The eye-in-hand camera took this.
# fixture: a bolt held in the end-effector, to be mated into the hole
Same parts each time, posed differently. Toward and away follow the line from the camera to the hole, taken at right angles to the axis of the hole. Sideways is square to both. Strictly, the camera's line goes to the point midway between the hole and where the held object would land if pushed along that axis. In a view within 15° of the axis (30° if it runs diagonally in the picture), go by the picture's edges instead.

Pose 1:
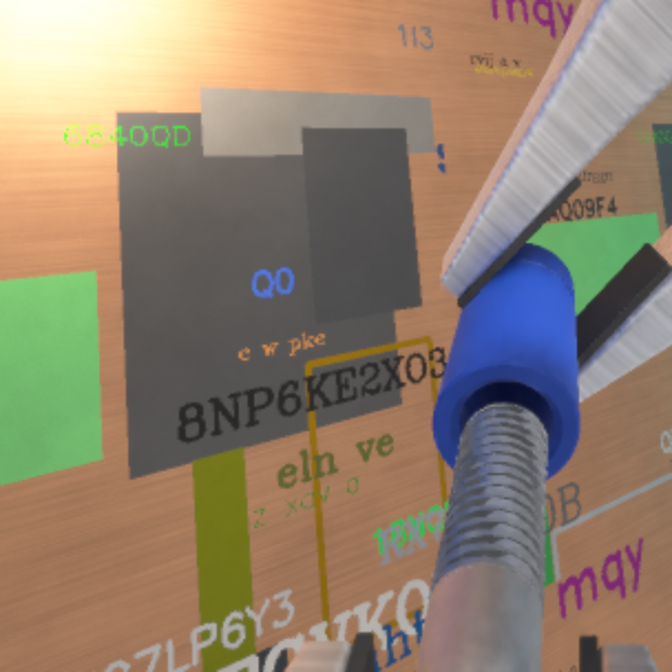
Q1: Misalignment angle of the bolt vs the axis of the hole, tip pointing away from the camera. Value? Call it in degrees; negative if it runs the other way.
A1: 0
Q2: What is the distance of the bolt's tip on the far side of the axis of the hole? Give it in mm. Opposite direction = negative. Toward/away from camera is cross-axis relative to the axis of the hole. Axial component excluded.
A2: 0
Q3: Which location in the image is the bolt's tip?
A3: (504, 438)

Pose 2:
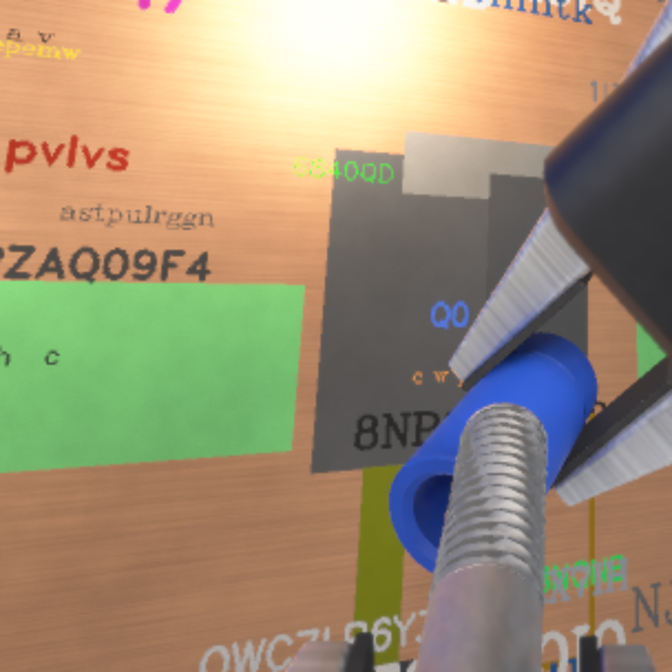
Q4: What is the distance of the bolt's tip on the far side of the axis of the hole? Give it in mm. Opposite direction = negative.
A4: -16
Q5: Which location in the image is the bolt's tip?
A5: (504, 438)

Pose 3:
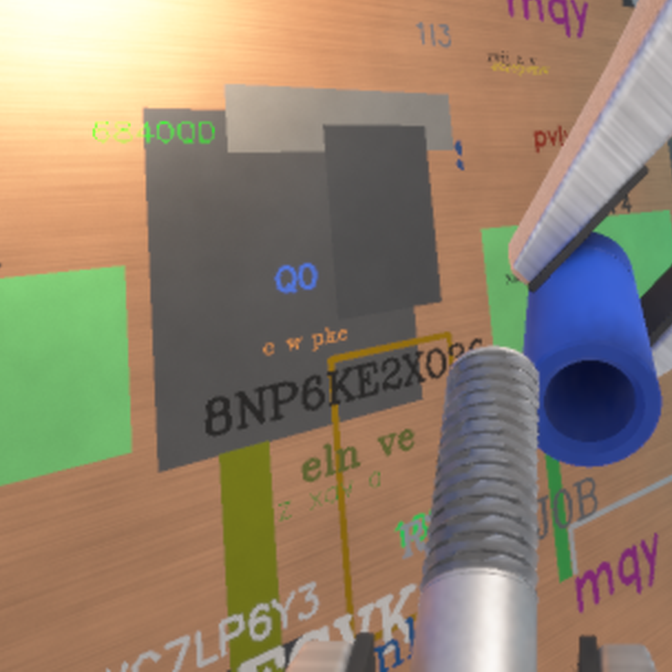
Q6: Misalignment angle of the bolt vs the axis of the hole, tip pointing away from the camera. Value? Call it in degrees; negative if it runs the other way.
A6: -19
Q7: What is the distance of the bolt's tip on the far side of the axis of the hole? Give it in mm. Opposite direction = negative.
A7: -8
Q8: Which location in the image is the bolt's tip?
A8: (493, 375)

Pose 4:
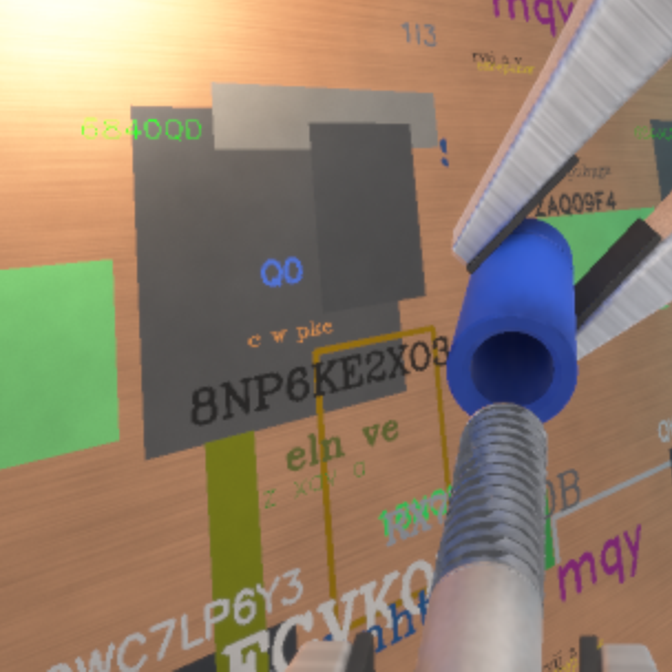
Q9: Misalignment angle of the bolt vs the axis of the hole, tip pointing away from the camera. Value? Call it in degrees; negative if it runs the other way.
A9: 0
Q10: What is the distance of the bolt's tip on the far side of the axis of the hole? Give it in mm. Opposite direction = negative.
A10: 0
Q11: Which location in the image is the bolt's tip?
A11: (504, 438)
